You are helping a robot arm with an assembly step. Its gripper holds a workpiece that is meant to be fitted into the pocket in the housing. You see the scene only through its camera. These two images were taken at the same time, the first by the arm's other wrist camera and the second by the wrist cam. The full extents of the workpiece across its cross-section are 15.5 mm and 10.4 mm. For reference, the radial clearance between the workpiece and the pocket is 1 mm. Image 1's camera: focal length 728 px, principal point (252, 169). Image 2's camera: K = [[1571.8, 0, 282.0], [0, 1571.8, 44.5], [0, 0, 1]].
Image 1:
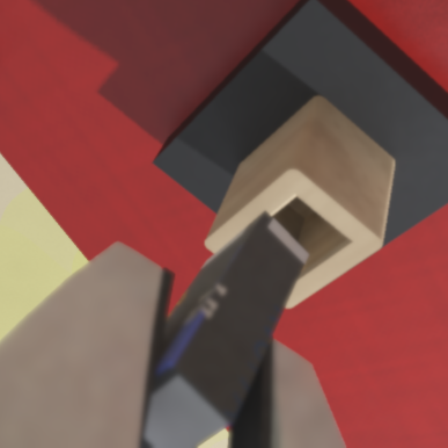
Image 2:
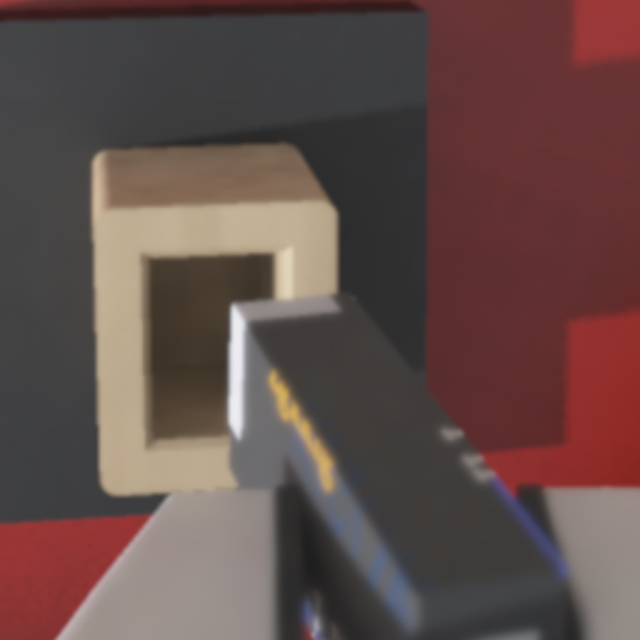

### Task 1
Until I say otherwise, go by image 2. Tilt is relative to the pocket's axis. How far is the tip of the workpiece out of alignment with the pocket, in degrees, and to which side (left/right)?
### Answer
8 degrees, left

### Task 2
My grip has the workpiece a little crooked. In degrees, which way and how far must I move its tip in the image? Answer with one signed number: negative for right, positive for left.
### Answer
-8°

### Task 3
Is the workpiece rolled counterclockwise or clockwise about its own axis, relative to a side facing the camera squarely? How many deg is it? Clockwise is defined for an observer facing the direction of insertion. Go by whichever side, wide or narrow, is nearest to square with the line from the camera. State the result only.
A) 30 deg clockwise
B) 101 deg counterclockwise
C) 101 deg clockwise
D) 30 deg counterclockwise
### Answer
A

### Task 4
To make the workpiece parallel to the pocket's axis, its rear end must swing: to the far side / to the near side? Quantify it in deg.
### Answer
10 deg to the near side
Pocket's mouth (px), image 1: (290, 243)
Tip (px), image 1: (257, 256)
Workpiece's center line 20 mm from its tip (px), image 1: (219, 321)
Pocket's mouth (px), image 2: (218, 349)
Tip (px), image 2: (287, 378)
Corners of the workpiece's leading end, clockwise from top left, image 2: (231, 302), (348, 290), (341, 450), (227, 465)
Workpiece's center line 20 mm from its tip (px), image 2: (366, 502)
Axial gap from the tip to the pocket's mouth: 8.3 mm
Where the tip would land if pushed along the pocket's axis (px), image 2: (276, 346)
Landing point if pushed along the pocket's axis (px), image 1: (268, 225)

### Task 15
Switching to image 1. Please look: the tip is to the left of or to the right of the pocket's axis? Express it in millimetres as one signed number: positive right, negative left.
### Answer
-4.8
